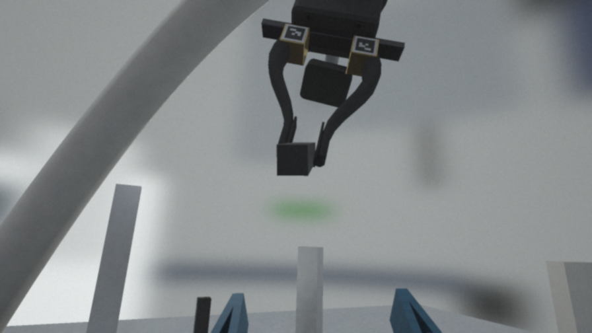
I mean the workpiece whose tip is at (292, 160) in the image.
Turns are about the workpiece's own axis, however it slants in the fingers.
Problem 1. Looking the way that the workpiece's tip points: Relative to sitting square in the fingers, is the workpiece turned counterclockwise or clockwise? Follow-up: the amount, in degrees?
clockwise, 12 deg
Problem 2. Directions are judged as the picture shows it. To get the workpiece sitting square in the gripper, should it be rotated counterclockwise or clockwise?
clockwise
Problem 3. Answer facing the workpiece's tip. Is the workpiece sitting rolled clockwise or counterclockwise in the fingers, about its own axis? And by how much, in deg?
counterclockwise, 12 deg
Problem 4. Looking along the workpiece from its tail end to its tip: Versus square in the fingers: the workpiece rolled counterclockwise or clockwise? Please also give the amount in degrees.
clockwise, 12 deg
